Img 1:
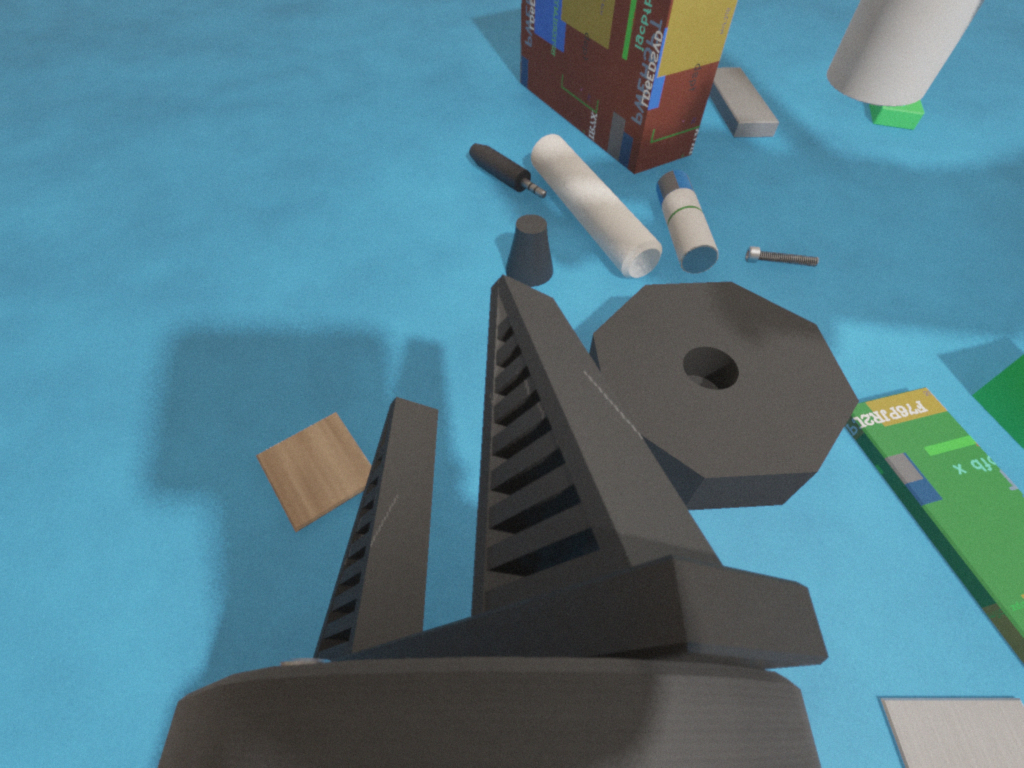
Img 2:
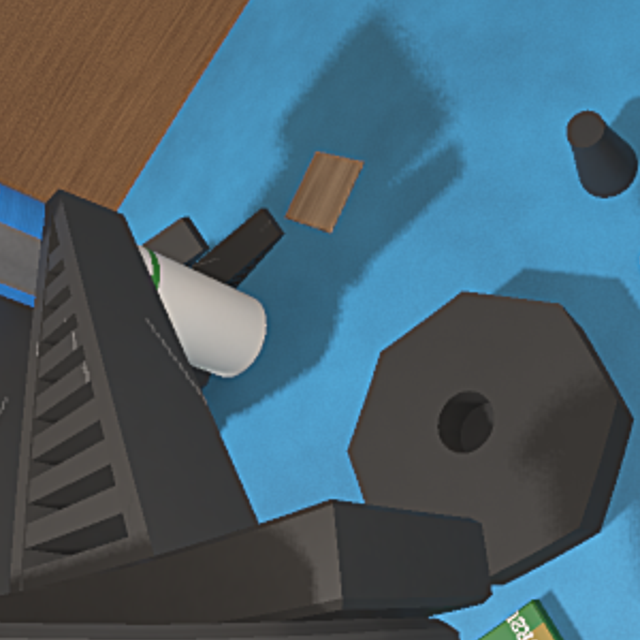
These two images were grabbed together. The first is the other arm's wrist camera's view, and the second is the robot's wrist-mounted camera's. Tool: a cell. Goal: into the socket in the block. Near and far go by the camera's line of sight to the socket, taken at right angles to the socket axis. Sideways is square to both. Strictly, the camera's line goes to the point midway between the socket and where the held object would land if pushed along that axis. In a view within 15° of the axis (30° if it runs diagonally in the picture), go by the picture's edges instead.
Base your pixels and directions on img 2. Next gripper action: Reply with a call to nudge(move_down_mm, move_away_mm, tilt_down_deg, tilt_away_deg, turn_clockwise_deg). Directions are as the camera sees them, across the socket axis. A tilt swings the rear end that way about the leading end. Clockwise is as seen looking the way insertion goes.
nudge(-3.9, -4.3, -1, -2, 0)

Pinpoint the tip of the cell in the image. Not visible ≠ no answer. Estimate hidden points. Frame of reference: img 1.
(873, 84)

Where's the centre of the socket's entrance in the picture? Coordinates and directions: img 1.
(710, 367)

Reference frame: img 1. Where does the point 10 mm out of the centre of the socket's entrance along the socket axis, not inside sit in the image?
(722, 344)

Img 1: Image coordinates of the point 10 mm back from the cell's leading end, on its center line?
(914, 10)

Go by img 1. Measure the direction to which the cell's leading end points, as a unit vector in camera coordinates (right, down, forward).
[0.00, 0.56, 0.83]

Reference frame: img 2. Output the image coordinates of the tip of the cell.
(236, 336)

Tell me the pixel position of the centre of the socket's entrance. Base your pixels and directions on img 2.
(465, 422)

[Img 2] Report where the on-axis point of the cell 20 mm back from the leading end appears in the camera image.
(144, 298)

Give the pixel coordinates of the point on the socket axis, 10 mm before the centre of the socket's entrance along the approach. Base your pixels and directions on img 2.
(448, 413)

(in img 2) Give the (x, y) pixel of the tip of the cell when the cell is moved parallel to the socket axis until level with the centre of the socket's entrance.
(445, 430)

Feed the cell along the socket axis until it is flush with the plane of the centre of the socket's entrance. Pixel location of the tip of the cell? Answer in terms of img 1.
(712, 383)
